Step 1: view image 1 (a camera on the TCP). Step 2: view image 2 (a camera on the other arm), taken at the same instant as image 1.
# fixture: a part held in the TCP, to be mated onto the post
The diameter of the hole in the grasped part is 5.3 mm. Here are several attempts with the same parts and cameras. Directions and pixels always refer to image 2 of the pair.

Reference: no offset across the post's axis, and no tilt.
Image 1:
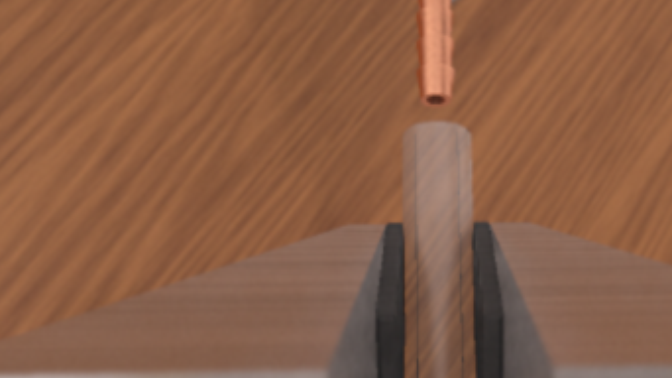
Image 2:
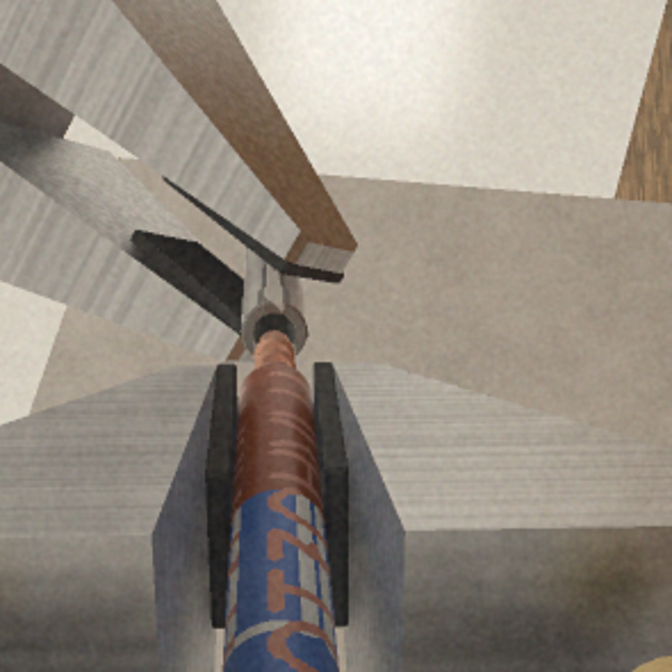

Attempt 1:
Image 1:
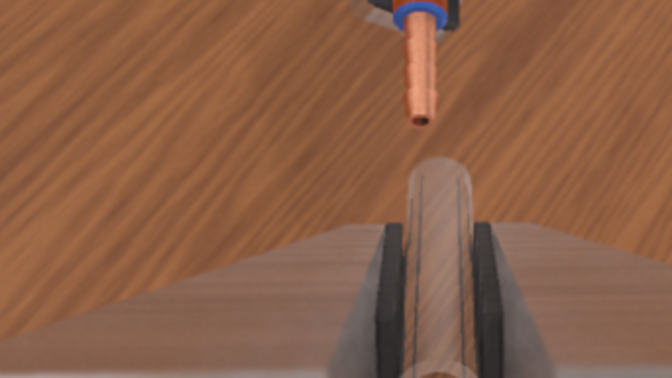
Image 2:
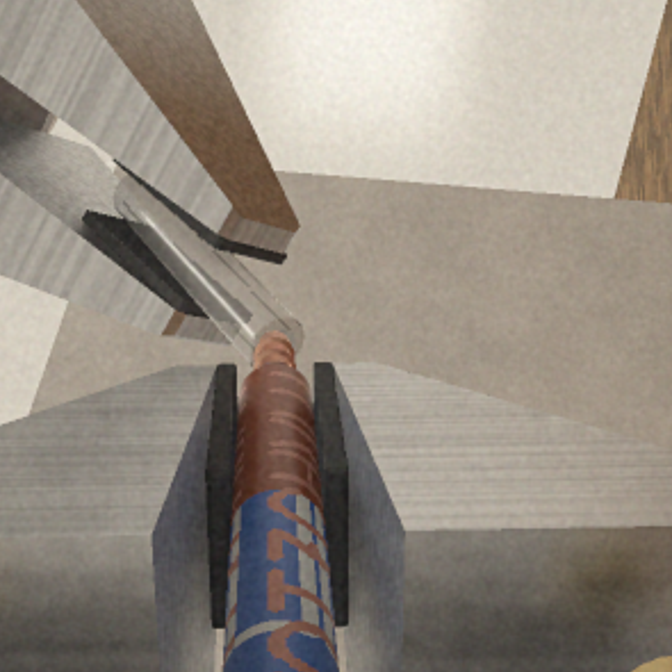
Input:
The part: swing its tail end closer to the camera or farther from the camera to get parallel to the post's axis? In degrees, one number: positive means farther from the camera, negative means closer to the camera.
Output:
20.0

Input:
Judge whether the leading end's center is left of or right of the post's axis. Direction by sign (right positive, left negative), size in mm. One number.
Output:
0

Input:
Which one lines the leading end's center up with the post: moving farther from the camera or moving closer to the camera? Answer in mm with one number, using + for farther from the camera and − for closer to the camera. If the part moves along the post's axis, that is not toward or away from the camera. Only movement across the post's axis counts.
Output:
-3

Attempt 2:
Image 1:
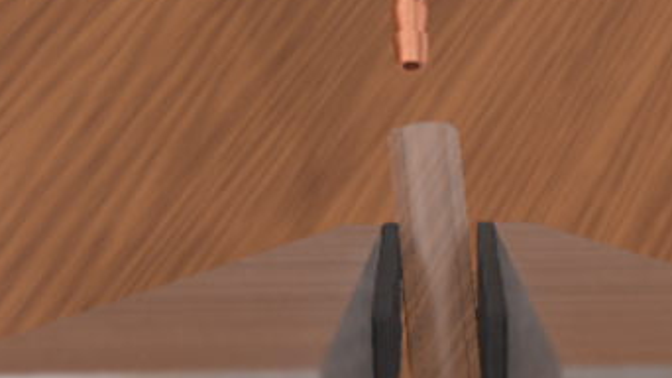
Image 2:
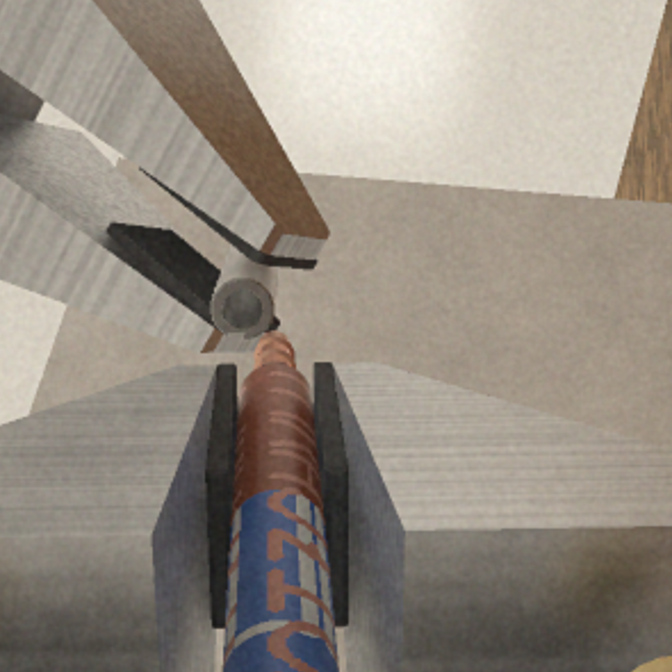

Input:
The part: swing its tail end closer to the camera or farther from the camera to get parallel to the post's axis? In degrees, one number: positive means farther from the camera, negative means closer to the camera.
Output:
-3.8

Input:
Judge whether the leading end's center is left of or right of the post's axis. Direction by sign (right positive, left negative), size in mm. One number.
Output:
-4

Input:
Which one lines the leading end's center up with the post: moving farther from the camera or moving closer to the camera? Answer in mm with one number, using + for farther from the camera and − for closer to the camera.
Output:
1

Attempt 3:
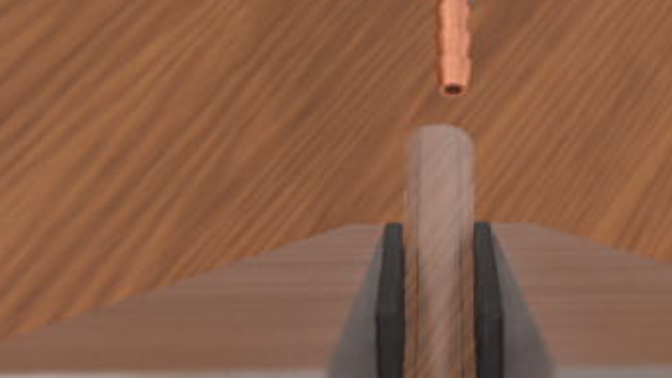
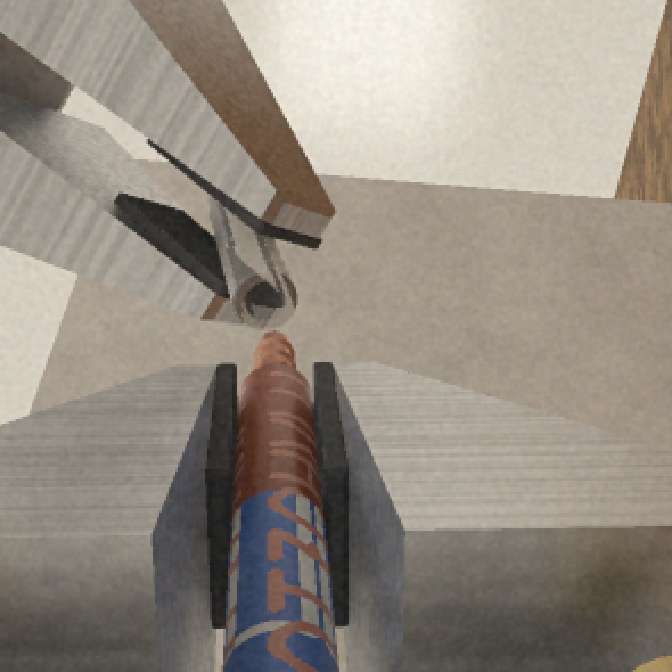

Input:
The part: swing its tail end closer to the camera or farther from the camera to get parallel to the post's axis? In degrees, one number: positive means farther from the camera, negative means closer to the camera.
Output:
4.4

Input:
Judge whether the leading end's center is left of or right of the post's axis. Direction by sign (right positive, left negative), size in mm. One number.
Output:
-1

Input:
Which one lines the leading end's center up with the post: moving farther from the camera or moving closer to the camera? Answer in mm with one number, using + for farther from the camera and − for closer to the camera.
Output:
3

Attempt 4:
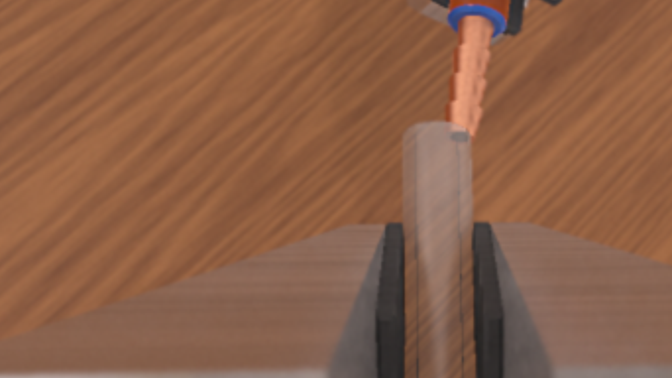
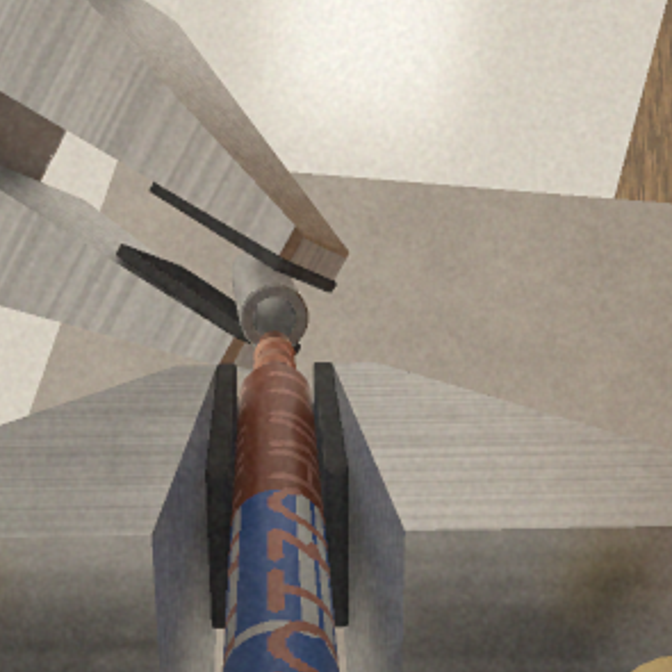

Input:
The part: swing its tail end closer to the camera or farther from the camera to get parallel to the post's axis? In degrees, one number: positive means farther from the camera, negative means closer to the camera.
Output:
-8.3

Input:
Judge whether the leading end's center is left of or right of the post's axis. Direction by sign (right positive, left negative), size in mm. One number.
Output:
0

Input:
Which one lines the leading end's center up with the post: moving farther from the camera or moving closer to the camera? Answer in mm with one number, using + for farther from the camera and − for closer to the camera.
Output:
3

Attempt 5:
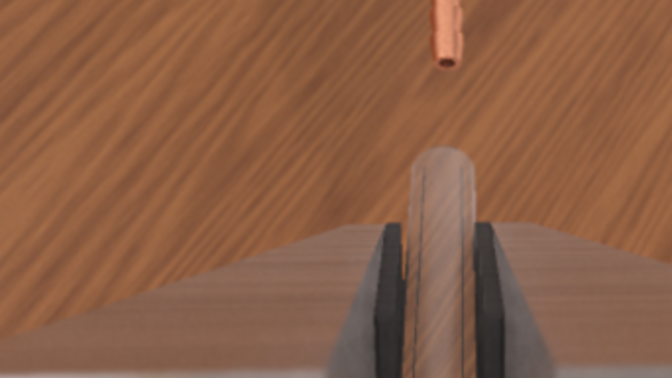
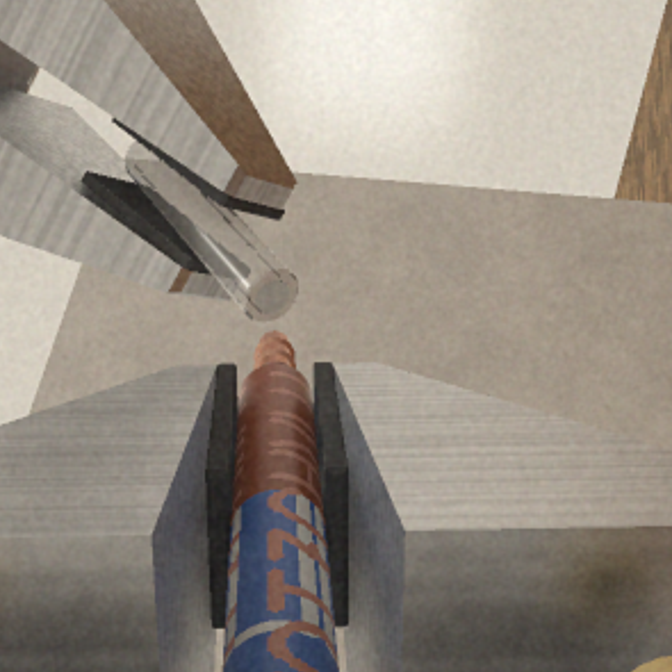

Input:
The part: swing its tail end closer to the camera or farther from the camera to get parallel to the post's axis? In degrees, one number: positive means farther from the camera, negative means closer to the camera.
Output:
19.1

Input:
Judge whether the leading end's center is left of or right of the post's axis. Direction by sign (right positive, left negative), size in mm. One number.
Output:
0

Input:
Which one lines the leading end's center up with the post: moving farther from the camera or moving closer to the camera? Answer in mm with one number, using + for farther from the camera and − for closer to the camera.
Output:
1
